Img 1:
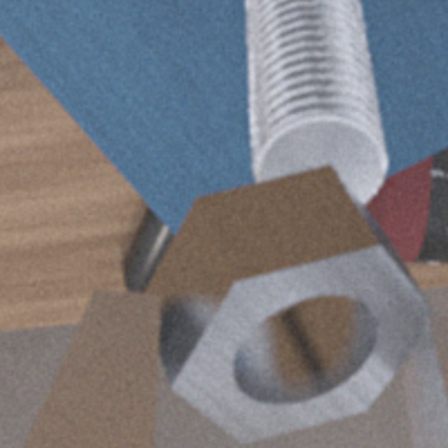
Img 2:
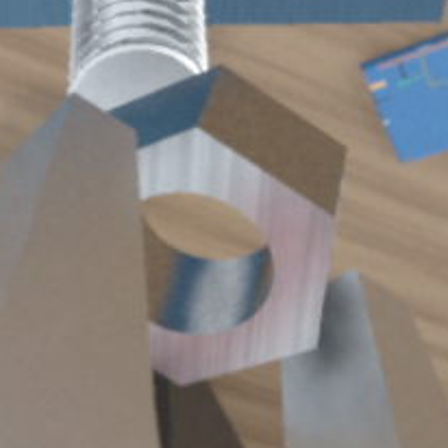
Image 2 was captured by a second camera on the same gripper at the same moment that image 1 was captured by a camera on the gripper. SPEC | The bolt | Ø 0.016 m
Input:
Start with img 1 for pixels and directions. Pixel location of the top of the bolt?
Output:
(320, 172)
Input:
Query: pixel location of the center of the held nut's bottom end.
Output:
(264, 267)
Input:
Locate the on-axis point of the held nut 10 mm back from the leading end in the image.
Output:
(294, 328)
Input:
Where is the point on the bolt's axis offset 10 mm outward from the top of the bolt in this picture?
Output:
(325, 225)
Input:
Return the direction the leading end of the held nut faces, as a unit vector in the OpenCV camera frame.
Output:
[-0.25, -0.73, 0.64]
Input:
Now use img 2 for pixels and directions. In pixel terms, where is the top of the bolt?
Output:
(139, 103)
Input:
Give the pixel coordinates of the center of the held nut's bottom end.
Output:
(212, 194)
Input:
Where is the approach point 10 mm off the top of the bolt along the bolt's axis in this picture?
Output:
(139, 163)
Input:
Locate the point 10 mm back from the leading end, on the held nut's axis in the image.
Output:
(194, 245)
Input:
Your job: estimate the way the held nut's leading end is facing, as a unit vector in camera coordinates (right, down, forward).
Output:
[0.27, -0.57, 0.78]
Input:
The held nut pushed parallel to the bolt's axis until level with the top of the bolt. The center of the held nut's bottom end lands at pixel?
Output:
(206, 111)
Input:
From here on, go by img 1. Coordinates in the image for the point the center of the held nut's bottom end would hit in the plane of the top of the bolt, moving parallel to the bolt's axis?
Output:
(261, 194)
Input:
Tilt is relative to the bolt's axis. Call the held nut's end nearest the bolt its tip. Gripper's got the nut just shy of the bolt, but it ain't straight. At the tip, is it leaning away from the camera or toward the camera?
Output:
Toward
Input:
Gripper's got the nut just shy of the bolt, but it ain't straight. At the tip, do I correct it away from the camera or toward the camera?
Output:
Away
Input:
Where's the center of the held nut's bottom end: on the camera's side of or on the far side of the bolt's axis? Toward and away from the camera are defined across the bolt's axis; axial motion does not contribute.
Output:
Far side
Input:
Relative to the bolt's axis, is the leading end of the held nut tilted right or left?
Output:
Left
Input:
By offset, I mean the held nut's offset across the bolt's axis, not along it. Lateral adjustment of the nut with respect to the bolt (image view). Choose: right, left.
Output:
Right
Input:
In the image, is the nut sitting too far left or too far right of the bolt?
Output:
Left
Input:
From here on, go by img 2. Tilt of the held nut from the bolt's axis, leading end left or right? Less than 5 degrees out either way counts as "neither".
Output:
Right
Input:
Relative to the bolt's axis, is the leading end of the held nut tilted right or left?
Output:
Right
